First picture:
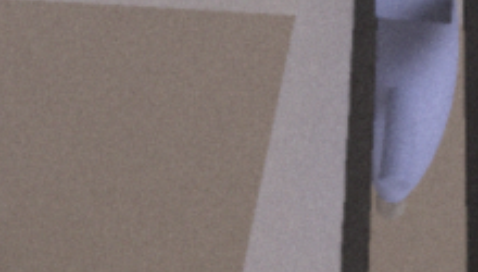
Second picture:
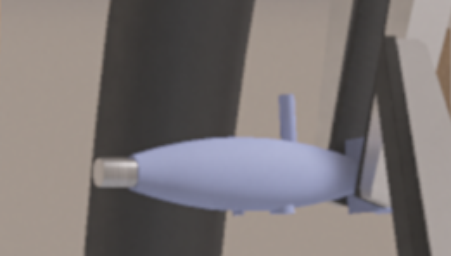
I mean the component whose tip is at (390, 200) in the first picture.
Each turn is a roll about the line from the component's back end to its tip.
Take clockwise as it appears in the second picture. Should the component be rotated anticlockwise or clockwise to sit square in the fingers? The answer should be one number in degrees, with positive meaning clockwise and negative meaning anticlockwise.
4
